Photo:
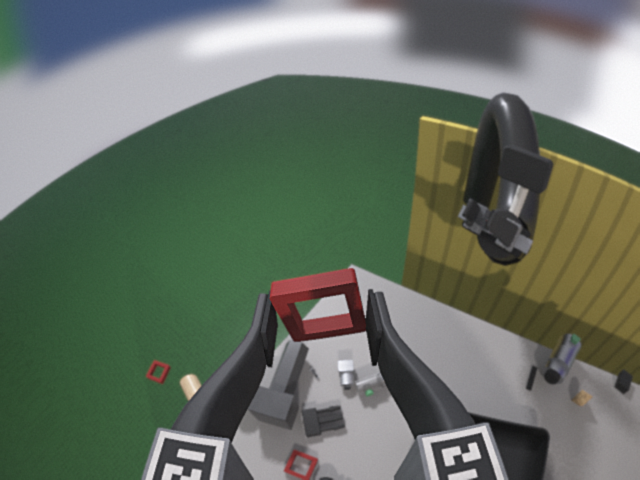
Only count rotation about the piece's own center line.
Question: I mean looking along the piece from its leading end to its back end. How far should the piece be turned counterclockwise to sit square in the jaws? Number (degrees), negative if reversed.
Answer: +12
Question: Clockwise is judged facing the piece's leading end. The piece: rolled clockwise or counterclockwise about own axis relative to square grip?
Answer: Clockwise
